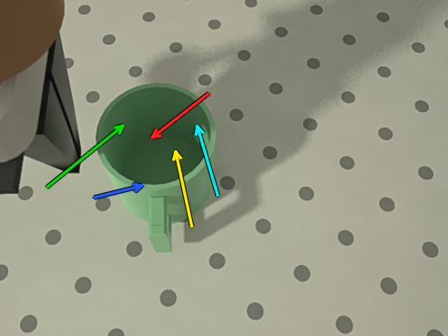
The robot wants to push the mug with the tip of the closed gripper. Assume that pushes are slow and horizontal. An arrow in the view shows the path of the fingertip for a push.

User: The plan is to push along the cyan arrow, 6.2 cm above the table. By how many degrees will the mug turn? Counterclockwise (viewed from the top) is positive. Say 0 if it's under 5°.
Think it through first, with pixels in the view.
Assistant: The push goes from [217, 195] to [197, 126].
In the view, it goes mostly up.
The center of mass is at [161, 168]. Projected to the push's height, it's at [158, 154].
The push's line passes right of the center of mass.
Pushing up, right of the center of mass, turns it counterclockwise.
Answer: 37
